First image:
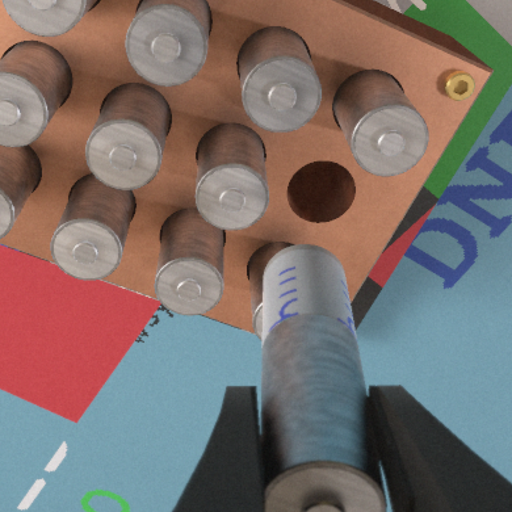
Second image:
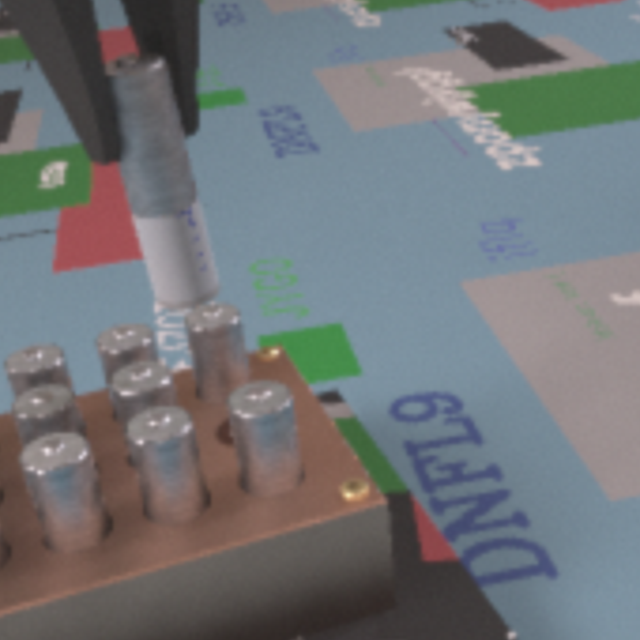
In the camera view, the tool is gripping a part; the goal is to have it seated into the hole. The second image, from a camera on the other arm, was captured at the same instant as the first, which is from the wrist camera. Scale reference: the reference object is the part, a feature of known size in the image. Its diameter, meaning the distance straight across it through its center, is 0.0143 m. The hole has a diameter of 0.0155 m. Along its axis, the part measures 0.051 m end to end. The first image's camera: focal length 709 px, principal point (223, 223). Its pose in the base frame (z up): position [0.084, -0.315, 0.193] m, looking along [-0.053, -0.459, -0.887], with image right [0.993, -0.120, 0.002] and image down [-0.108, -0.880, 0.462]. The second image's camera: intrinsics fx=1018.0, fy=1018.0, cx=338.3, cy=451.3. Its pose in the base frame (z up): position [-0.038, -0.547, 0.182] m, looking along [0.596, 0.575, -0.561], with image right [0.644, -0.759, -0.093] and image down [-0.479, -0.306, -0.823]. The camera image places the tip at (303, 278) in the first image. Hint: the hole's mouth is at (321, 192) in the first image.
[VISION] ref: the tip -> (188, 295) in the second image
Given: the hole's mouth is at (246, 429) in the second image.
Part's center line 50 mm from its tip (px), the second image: (128, 63)
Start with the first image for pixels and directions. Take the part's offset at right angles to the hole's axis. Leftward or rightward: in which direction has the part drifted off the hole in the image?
Leftward
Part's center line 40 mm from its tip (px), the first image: (317, 445)
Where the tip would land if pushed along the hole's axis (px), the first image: (285, 186)
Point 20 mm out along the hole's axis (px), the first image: (333, 234)
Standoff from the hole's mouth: 39.0 mm
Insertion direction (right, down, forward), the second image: [0.09, 0.82, 0.56]
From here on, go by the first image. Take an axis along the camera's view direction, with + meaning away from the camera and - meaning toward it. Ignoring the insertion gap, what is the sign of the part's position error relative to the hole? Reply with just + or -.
-
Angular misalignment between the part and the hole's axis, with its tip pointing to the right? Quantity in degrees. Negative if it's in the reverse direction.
3
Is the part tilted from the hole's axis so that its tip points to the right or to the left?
Right
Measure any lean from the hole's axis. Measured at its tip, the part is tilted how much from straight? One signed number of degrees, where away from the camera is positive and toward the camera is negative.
+2°
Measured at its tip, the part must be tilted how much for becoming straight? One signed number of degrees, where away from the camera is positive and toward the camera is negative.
-2°
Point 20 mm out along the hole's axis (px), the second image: (234, 358)
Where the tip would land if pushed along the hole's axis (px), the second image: (217, 441)
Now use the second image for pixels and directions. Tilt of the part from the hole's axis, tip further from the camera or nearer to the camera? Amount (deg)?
Further, 1°
